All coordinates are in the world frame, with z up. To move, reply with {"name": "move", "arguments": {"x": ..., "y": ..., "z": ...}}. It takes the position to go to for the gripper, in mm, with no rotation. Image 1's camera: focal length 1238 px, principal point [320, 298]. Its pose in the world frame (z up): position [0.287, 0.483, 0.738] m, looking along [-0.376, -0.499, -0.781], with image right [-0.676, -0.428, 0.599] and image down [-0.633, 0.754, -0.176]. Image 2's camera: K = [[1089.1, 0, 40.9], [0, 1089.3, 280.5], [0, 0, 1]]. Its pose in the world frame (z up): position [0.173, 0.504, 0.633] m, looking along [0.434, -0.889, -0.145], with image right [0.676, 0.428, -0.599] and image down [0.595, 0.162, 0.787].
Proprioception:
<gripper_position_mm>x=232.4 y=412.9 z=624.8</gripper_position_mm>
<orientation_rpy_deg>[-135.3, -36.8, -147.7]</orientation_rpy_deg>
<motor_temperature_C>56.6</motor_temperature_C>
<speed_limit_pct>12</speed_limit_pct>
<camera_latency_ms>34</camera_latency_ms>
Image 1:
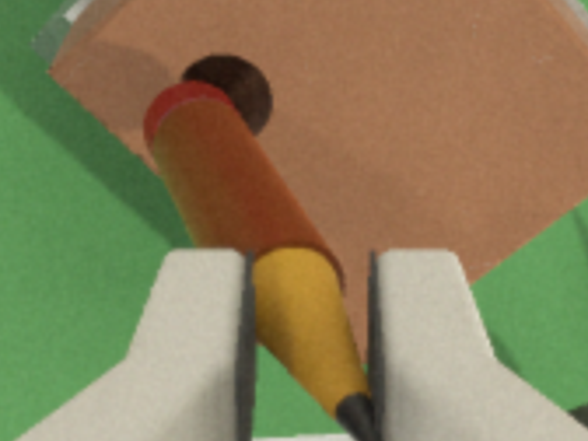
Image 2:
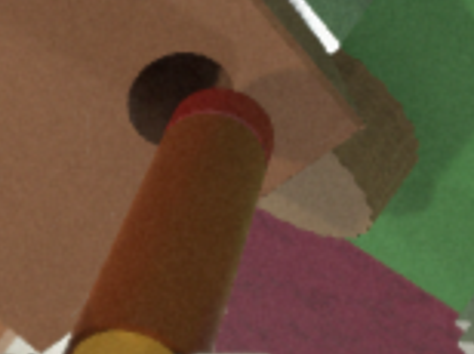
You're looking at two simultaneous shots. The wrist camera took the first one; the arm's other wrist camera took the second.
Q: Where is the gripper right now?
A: x=232.4 y=412.9 z=624.8

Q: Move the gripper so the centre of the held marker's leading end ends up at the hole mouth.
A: {"name": "move", "arguments": {"x": 229.1, "y": 403.0, "z": 622.2}}

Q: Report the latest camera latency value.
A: 34 ms
